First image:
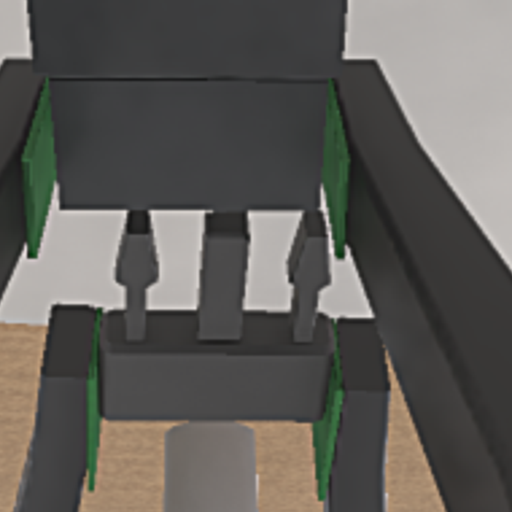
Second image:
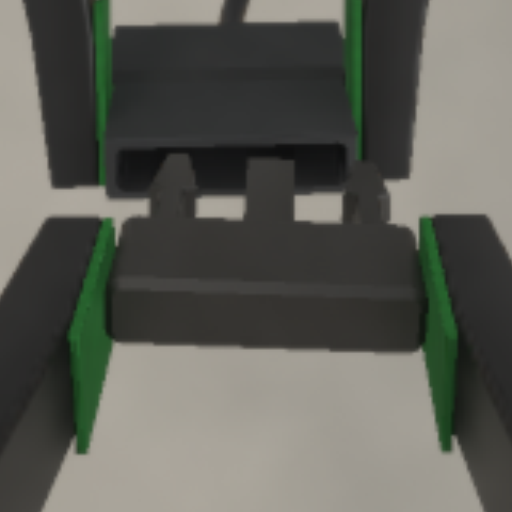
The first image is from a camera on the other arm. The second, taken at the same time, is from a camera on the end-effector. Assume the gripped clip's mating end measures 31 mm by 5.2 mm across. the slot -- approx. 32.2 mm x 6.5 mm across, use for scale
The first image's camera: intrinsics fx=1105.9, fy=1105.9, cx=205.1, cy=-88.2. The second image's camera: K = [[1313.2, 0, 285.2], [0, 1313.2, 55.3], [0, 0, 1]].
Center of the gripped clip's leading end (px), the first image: [227, 222]
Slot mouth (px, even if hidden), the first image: [190, 188]
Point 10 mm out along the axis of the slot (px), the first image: [190, 241]
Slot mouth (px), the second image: [231, 167]
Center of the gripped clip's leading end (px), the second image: [270, 175]
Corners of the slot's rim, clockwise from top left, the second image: [113, 149], [347, 142], [347, 185], [116, 192]
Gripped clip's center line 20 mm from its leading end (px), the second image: [268, 243]
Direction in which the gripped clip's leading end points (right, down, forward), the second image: [0.00, -0.32, 0.95]
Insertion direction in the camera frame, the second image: [-0.05, -0.32, 0.94]
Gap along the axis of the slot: 5 mm
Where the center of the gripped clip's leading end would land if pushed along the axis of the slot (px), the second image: [268, 159]
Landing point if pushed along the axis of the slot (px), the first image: [227, 194]
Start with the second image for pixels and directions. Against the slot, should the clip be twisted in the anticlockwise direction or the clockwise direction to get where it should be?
anticlockwise
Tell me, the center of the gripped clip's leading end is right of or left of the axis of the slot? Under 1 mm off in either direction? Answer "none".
Right
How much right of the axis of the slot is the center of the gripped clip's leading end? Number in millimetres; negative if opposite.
5
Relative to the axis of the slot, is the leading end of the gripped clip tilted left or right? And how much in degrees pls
3° right
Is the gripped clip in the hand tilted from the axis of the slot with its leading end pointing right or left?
Right
